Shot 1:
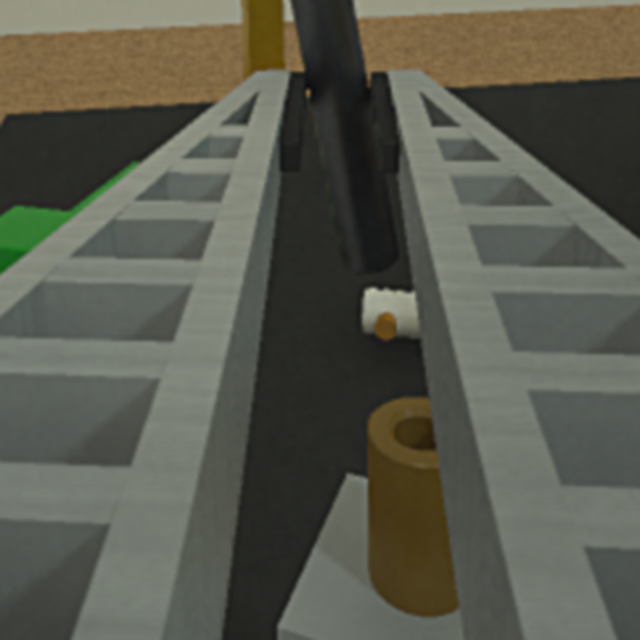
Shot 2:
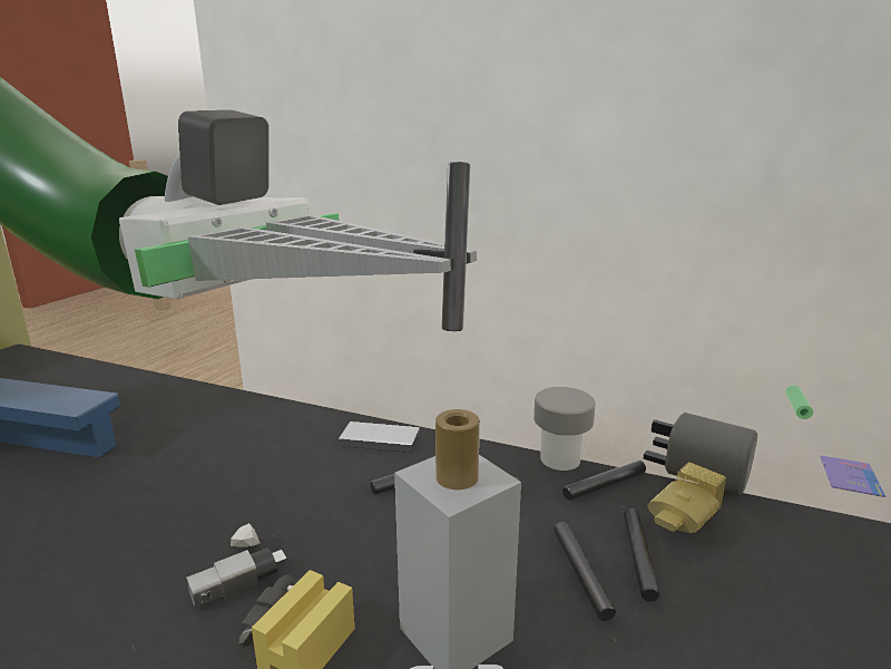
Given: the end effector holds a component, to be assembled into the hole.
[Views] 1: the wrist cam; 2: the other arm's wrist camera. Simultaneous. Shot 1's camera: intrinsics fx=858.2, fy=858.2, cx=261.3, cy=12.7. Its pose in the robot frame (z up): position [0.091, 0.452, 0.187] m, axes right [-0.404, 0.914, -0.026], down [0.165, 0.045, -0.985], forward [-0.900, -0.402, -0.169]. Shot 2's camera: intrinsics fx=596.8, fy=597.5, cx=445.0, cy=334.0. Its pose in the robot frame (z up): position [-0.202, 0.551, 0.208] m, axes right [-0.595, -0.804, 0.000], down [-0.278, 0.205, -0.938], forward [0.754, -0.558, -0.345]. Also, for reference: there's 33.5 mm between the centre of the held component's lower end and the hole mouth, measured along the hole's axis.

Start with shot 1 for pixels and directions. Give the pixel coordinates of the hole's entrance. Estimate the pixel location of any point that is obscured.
[421, 428]
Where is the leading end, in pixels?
[371, 260]
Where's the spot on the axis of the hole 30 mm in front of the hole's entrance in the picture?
[422, 258]
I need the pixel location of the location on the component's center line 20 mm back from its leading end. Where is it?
[347, 136]
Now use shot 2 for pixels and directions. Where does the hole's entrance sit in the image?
[457, 419]
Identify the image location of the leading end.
[452, 329]
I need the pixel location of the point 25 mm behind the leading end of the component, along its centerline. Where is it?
[454, 266]
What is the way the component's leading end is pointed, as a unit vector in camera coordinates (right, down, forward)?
[-0.04, 0.98, 0.17]
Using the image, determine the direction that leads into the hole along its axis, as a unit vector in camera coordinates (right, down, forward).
[0.00, 0.94, 0.35]
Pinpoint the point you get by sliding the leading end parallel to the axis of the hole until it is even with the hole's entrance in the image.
[452, 405]
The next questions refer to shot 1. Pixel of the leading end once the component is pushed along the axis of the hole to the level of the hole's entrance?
[371, 461]
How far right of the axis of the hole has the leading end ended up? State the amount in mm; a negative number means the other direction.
-7.8
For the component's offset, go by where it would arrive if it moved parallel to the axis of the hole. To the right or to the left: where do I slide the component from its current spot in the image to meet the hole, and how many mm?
To the right, 7.8 mm
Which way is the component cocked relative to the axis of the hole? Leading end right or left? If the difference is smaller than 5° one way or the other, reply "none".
Right
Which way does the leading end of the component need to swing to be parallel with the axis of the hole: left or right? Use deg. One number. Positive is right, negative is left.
-9
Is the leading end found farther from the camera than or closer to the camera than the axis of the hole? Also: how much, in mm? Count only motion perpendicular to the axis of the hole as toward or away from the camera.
8.9 mm closer
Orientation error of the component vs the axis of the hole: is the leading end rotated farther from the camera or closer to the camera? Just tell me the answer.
Farther
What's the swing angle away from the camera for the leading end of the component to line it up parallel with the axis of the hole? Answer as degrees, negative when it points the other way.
-5
